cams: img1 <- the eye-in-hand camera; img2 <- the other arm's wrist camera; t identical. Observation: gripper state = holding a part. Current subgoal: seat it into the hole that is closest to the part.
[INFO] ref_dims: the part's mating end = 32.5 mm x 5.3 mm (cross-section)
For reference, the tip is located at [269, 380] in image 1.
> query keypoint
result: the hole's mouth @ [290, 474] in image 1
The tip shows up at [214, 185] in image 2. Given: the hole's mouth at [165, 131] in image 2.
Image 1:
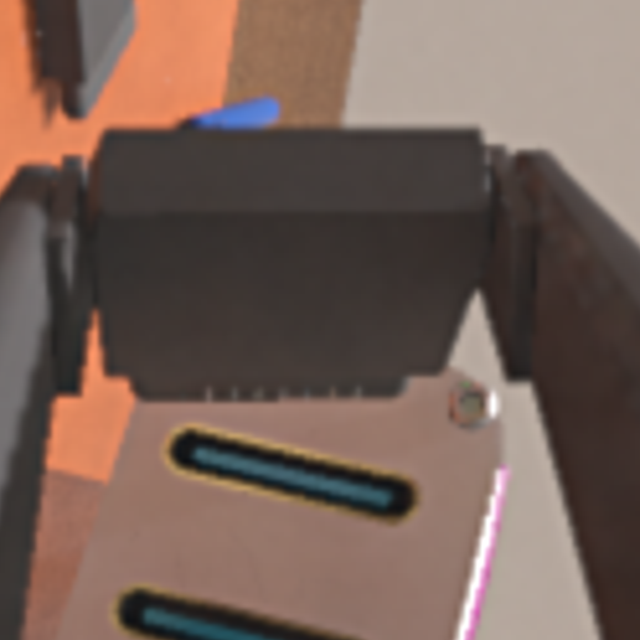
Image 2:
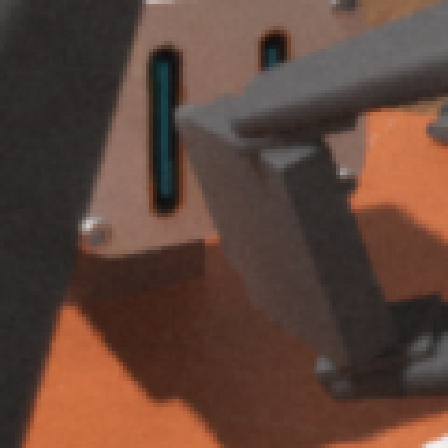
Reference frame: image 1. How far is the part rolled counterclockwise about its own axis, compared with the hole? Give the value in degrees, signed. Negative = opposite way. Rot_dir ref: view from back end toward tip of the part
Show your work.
Across its tip, its midline runs from [130, 381] to [407, 378]
Matched to the hole, that would run from [136, 343] to [403, 416]
So it's rolled about 17° counterclockwise
Answer: 17
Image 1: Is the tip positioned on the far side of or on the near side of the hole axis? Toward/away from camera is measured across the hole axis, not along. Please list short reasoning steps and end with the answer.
Image 1: tip at [269, 380], hole at [290, 474]
Image 2: tip at [214, 185], hole at [165, 131]
Let g be the gap along the axis, d the offset away from image 1's camera, and s the offset to the right in image 1
s ≈ -0.7 mm
In image 1 it looks 11.0 mm out along the axis: 0.35 g + 0.94 d = 11.0
In image 2 it looks 12.8 mm out along the axis: 0.46 g - 0.31 d - 0.83 s = 12.8
Solving: g = 27.5 mm, d = 1.4 mm
Answer: far side
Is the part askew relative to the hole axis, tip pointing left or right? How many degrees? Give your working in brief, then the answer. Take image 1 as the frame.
Tip at [269, 380]
50 mm back along its center line: [294, 171]
If it were straight, that would be at [231, 157]
The difference has a component of 59.3 px right
At about 11.34 px/mm, that's 59.3 / 11.34 = 5.2 mm
Its back end leans asin(5.2 / 50) = 6° that way, so its tip points left
Answer: left, 6°
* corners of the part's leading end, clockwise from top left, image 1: [130, 360], [405, 356], [408, 399], [130, 403]
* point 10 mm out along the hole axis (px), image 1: [286, 446]
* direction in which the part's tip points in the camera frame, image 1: [-0.03, 0.45, 0.89]
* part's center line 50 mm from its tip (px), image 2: [339, 255]
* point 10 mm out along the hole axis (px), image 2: [185, 147]
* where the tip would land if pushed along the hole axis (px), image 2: [159, 139]
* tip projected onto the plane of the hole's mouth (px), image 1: [283, 463]
